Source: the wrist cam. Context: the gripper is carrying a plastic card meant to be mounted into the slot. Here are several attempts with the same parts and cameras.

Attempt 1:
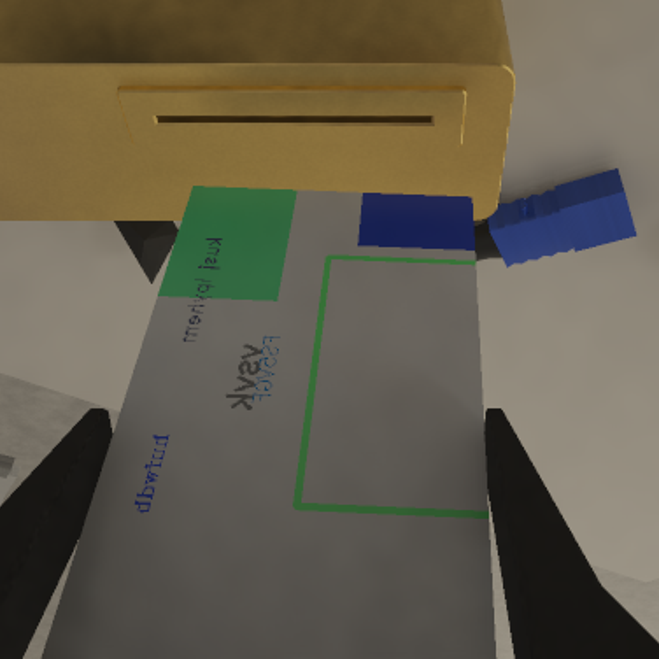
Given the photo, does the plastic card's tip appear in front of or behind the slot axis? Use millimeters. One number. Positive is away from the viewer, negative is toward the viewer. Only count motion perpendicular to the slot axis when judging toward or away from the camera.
6
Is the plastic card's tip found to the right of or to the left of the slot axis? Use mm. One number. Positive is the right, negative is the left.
9
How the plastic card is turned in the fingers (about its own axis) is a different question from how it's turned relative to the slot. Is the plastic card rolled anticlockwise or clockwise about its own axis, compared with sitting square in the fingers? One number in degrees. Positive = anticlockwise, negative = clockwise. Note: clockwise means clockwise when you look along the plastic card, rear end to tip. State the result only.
-1
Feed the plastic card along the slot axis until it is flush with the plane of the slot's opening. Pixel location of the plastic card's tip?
(335, 147)

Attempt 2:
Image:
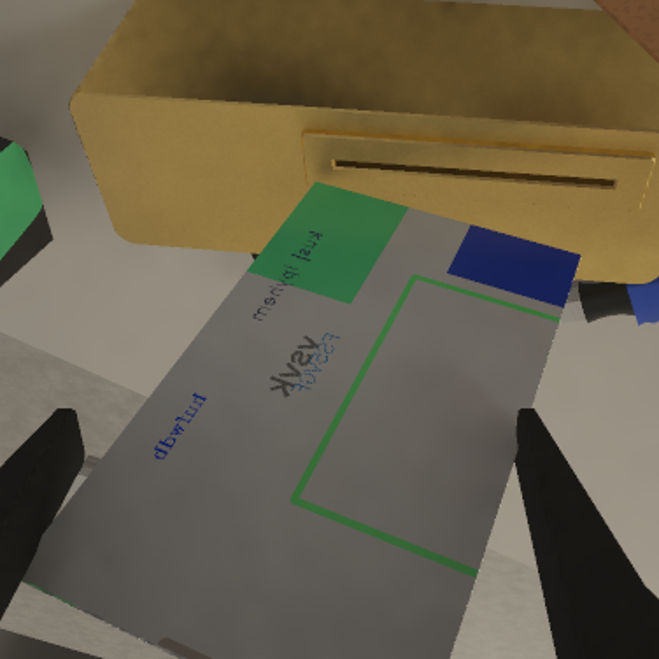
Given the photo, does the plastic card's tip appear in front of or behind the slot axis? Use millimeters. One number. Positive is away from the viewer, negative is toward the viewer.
4
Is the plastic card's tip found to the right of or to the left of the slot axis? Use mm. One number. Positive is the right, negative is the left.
-5
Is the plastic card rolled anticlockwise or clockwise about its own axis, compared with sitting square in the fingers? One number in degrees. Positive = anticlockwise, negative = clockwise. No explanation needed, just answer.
-1
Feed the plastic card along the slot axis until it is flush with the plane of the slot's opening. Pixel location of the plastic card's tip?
(444, 187)

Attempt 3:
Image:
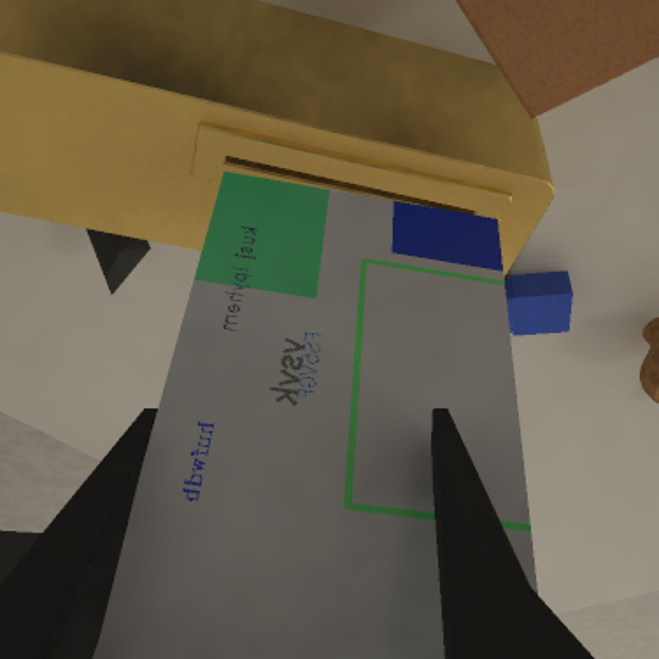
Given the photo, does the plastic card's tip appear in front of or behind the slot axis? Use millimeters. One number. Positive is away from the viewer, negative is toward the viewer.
-8
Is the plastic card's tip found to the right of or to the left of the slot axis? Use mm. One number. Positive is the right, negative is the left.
2
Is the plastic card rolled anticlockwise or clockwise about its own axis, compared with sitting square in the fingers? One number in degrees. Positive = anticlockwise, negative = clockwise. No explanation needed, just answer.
-12
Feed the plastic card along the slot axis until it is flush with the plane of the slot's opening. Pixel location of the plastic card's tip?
(364, 159)

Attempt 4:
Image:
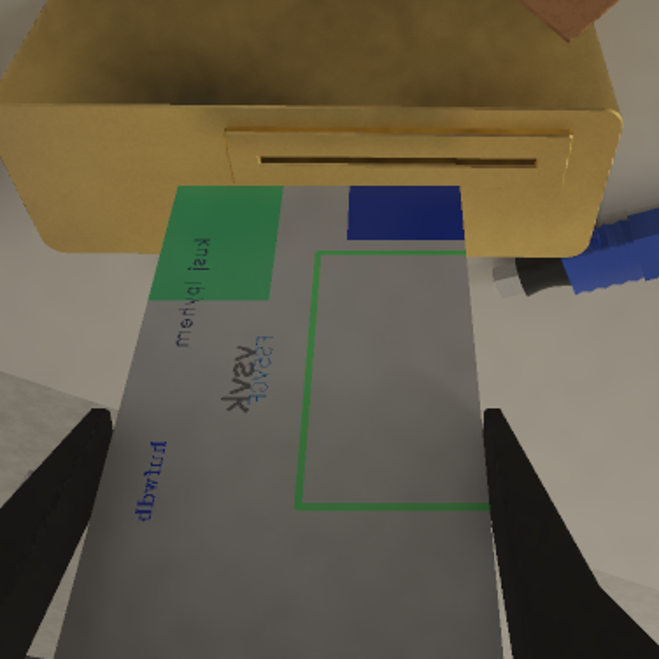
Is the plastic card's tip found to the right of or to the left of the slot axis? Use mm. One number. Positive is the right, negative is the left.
-15
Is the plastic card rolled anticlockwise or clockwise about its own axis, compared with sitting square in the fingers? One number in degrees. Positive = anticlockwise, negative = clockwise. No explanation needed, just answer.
0
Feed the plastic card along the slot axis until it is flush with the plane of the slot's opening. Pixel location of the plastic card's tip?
(321, 161)

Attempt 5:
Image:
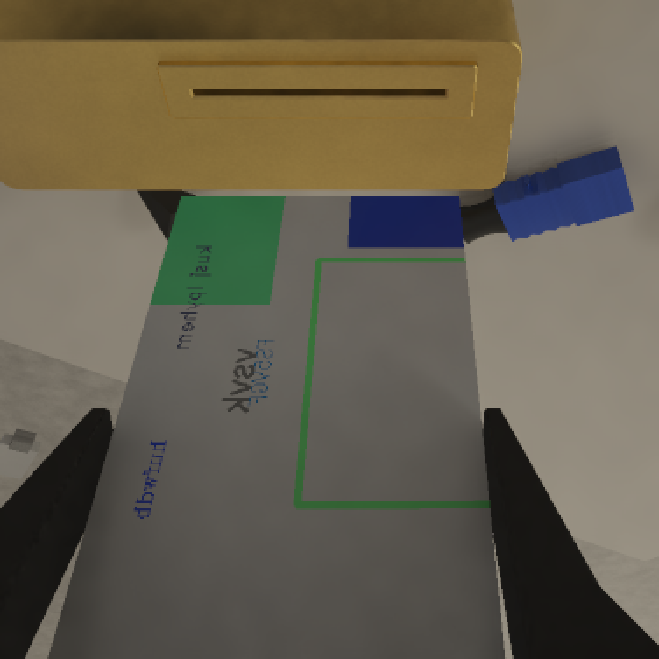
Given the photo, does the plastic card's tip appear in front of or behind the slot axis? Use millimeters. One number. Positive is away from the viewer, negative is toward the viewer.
3
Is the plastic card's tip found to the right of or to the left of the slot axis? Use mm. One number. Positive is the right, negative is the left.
2
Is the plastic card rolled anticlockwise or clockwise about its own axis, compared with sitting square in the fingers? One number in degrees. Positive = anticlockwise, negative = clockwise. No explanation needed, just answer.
0
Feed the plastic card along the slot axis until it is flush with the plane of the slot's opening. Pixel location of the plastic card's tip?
(328, 106)

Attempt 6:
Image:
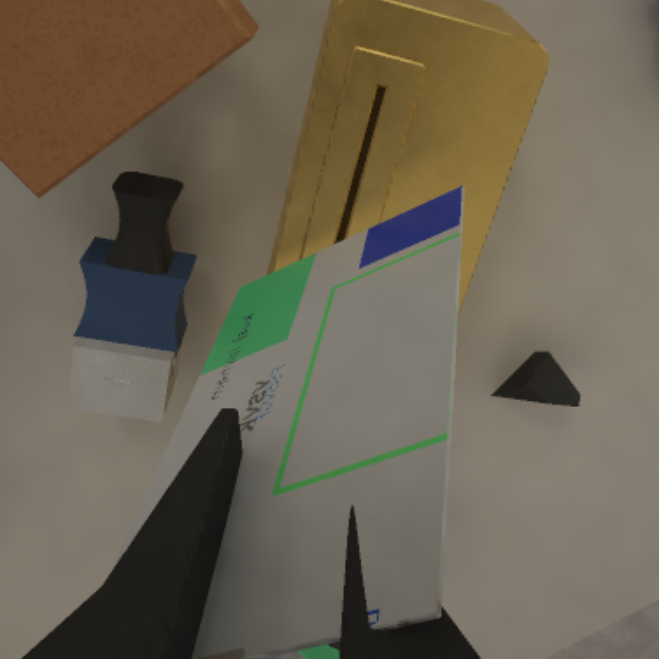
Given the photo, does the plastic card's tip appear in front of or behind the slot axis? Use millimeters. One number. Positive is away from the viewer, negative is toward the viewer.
4
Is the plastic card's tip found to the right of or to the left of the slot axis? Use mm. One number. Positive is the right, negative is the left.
0
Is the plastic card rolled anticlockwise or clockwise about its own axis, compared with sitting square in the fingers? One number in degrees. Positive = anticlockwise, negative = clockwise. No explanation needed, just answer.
31
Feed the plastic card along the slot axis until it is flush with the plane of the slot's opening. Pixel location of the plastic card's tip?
(345, 229)

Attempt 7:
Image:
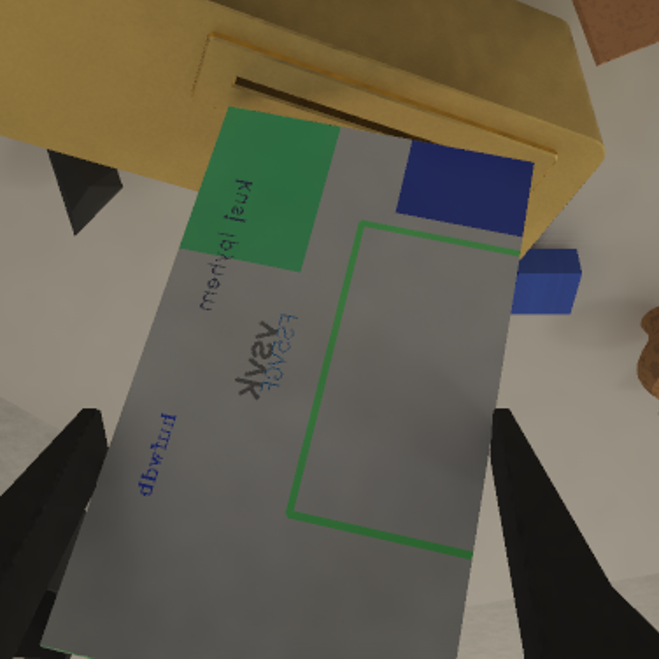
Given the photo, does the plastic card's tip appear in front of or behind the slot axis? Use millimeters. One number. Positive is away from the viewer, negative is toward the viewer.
-4
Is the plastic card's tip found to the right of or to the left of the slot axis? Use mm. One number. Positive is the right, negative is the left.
0
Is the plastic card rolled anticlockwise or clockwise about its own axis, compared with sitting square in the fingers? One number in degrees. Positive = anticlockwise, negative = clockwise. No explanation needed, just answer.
0
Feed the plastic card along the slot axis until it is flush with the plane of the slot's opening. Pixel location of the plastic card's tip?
(379, 111)

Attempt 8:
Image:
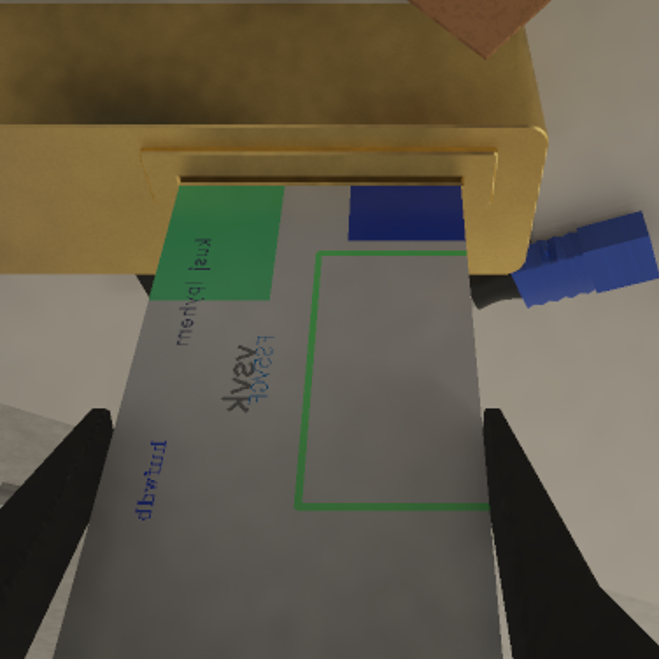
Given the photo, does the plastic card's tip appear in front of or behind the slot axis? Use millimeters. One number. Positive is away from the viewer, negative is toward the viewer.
0
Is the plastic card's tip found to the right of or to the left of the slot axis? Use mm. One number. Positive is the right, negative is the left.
0
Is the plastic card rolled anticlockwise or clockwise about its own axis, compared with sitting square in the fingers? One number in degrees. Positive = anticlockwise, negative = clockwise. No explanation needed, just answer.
0
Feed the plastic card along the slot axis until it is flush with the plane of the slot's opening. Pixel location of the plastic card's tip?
(320, 181)
